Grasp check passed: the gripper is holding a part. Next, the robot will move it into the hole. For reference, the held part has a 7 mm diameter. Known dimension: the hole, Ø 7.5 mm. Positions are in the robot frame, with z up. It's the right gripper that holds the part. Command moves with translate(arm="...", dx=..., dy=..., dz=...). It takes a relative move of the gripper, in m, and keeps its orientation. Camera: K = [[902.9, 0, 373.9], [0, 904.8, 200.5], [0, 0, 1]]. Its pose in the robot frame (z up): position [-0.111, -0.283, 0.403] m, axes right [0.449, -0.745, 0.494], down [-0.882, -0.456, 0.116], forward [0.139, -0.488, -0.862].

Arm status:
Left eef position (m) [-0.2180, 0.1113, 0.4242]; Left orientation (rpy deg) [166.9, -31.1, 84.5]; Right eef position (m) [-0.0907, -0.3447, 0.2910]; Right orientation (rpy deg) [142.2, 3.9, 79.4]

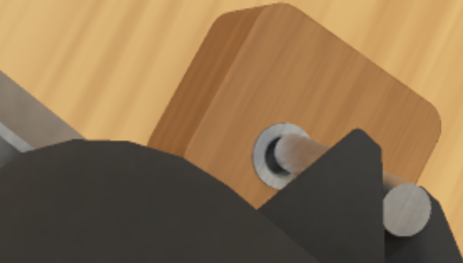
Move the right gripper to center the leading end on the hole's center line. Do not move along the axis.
translate(arm="right", dx=-0.0009, dy=-0.0005, dz=0.0000)
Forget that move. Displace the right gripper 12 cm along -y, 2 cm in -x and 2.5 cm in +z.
translate(arm="right", dx=-0.0200, dy=-0.1200, dz=0.0250)
